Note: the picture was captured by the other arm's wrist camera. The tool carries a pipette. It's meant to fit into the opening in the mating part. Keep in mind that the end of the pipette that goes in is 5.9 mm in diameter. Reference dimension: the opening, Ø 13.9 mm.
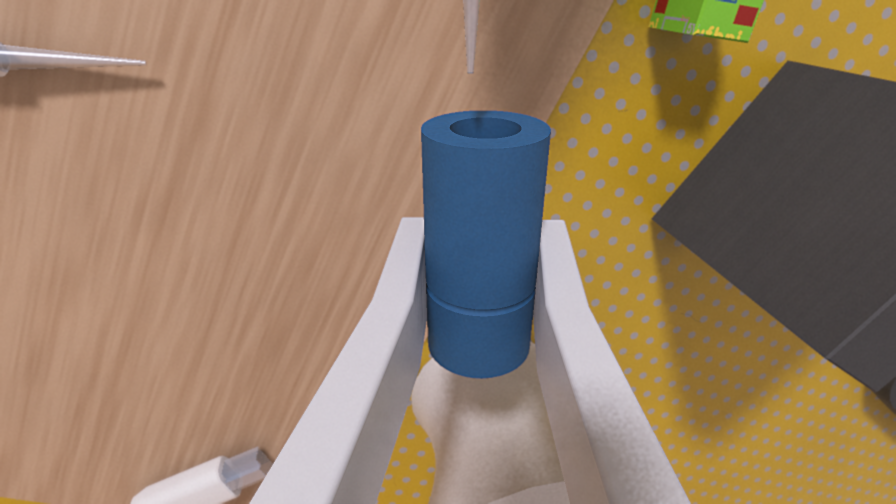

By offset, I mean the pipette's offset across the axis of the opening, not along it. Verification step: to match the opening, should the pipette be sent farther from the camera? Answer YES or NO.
YES

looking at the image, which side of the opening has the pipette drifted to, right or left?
left
